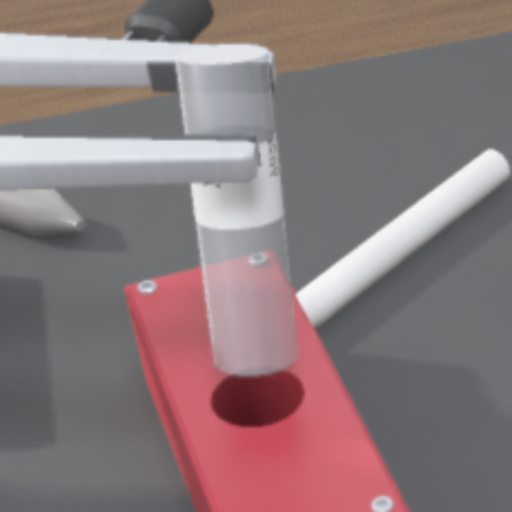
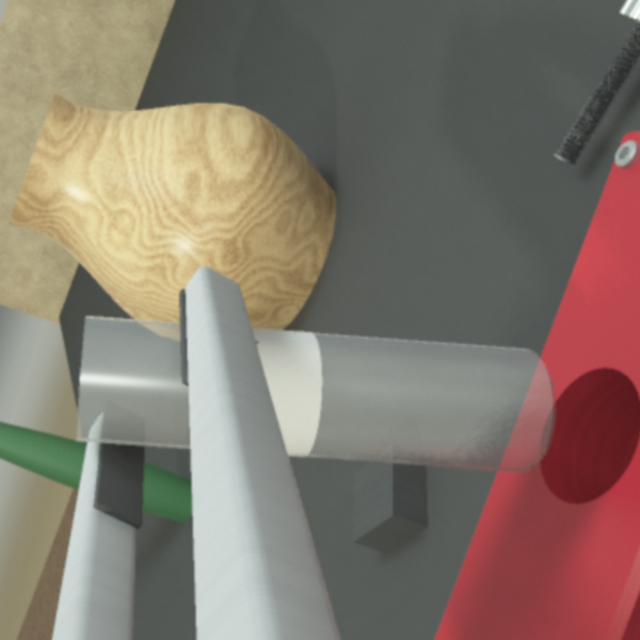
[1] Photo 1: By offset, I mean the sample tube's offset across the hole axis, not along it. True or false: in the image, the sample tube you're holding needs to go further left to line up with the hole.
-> True

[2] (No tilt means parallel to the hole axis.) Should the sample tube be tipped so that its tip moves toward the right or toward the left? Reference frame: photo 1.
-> Its tip should move toward the right.

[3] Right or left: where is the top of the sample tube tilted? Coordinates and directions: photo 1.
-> right

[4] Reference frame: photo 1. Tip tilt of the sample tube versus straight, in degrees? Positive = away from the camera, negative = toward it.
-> -16.5°
